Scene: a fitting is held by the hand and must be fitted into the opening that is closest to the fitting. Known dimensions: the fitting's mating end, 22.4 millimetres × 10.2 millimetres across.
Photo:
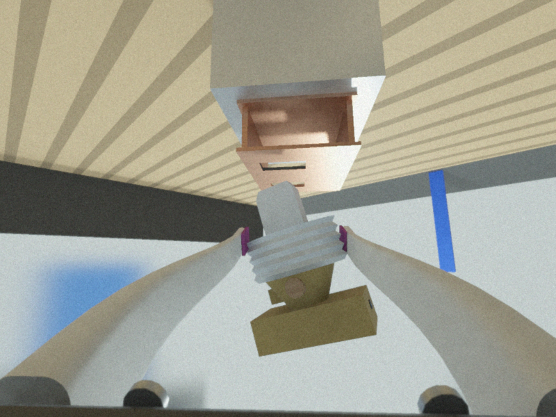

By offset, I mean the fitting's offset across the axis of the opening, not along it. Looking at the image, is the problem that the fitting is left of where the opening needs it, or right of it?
It's left of it.

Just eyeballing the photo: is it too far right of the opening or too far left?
It's too far left.

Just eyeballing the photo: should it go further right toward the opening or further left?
It should go further right.

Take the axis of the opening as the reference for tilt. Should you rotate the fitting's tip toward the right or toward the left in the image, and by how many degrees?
Toward the right, 16°

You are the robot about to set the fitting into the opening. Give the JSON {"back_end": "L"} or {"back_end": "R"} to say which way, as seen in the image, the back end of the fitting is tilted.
{"back_end": "R"}
